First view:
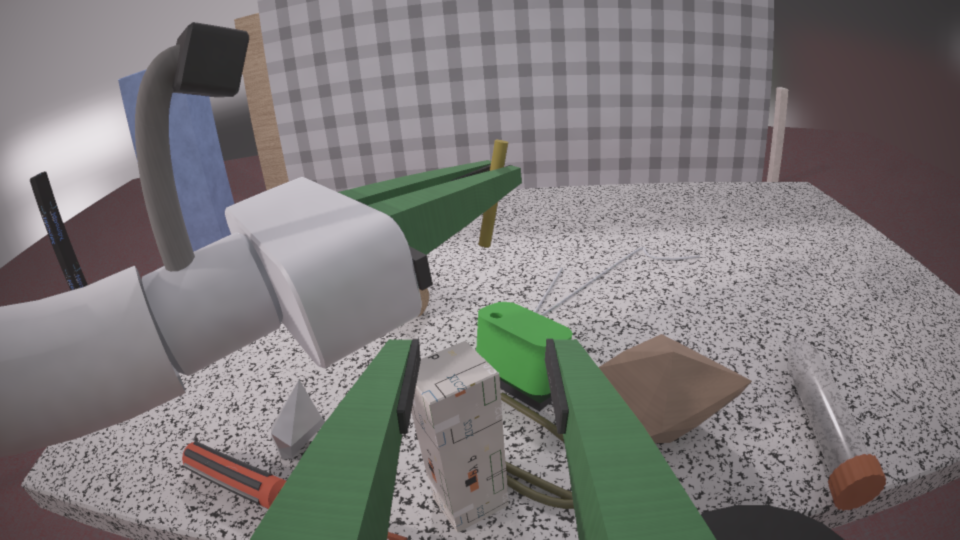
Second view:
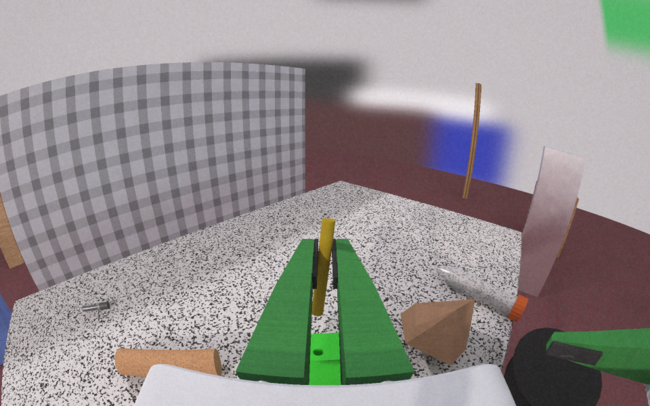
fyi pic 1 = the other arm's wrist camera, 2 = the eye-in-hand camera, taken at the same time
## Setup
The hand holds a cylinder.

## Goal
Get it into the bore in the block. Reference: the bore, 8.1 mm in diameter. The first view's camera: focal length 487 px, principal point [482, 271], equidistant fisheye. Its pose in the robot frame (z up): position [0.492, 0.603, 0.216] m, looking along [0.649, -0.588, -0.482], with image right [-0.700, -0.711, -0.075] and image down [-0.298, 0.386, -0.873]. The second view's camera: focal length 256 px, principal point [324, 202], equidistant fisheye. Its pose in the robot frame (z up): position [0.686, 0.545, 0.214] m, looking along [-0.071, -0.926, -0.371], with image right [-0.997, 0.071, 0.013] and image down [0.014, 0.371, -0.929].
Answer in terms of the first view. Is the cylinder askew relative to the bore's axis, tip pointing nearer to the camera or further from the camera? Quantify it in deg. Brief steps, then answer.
If it were straight, the cylinder would be seen about 71° from end-on
It's seen about 68° from end-on
Its tail end leans 71 - 68 = 3° nearer to the camera, so its tip points further from the camera
Answer: Further, 3 degrees

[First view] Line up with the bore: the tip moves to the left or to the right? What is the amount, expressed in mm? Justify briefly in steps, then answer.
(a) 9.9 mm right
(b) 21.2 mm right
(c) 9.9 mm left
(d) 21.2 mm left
Tip at [484, 245], bore at [496, 315]
Gap along the axis ≈ 50.1 mm
Pushed straight in, it lands at [480, 321]
Its miss has a component of 15.5 px to the left
Scale that way ≈ 1.57 px/mm
Offset = 15.5 / 1.57 = 9.9 mm
Answer: a

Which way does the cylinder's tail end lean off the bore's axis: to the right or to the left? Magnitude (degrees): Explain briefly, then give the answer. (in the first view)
Tip at [484, 245]
50 mm back along its center line: [498, 162]
If it were straight, that would be at [489, 160]
The difference has a component of 9.0 px to the right
At about 1.8 px/mm, that's 9.0 / 1.8 = 5.0 mm
Its tail end leans asin(5.0 / 50) = 6° that way, so its tip points to the left
Answer: Right, 6 degrees

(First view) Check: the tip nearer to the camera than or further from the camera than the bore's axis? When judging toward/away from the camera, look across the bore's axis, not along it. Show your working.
The first view: tip at [484, 245], bore at [496, 315]
The second view: tip at [317, 312], bore at [318, 352]
Let g be the gap along the axis, d the offset away from the first view's camera, and s the offset to the right in the first view
s ≈ -9.9 mm
In the first view it looks 40.4 mm out along the axis: 0.89 g + 0.45 d + 0.01 s = 40.4
In the second view it looks -0.2 mm across the axis (right is positive): -0.71 d + 0.7 s = -0.2
Solving: g = 50.3 mm, d = -9.5 mm
Answer: Nearer
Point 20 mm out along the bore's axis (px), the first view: [498, 286]
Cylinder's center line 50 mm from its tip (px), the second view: [326, 240]
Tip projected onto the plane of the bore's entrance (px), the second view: [318, 364]

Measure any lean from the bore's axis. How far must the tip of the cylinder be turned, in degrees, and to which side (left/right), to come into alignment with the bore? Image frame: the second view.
7 degrees, right

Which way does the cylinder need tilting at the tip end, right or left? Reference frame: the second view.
Right
